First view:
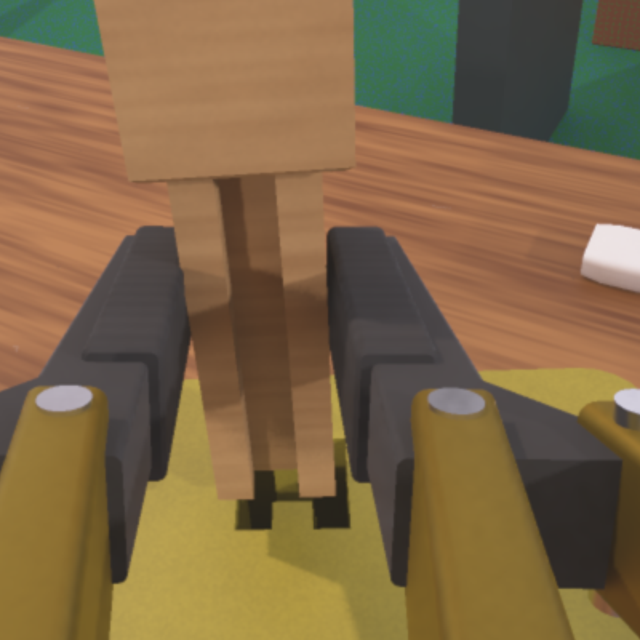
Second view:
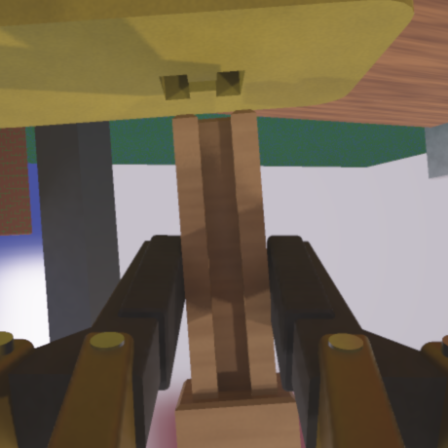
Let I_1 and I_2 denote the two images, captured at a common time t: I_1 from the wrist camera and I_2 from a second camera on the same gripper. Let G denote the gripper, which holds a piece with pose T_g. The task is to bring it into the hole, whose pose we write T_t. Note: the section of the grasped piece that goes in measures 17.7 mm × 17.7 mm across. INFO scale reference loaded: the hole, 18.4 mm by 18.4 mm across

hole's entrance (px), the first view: (292, 482)
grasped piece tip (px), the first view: (276, 456)
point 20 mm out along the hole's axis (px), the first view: (285, 397)
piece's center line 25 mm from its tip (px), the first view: (265, 340)
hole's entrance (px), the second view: (202, 86)
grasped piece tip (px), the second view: (214, 120)
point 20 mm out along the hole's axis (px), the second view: (209, 173)
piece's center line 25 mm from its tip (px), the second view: (222, 231)
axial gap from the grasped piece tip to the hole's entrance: 8 mm
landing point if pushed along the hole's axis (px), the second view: (211, 83)
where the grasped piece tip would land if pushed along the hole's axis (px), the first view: (279, 490)
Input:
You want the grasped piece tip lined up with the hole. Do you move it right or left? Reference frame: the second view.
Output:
left
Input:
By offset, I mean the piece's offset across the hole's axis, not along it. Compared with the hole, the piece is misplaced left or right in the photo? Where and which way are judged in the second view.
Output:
Right
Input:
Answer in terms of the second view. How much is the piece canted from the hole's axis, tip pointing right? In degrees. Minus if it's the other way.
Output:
0
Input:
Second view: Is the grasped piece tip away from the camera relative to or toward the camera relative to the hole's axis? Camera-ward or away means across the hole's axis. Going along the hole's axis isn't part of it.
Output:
toward
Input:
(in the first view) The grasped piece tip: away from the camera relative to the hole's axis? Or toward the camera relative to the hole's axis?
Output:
toward
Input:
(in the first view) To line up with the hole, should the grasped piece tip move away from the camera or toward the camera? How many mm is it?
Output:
1 mm away
